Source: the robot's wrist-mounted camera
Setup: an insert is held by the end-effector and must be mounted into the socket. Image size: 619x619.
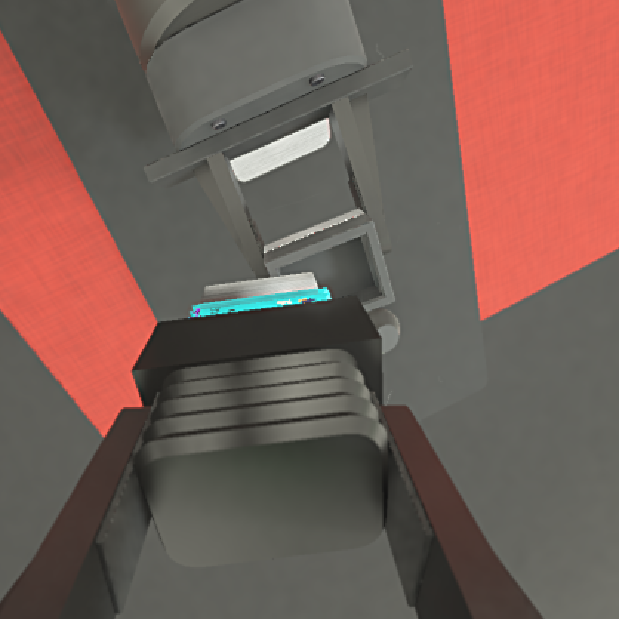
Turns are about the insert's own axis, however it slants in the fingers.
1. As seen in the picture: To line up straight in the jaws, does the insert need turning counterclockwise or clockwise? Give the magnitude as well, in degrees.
clockwise, 8°
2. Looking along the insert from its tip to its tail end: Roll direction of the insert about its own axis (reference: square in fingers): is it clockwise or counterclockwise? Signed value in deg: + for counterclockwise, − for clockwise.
-8
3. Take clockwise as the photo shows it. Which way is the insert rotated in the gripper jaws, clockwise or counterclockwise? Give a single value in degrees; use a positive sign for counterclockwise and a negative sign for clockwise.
+8
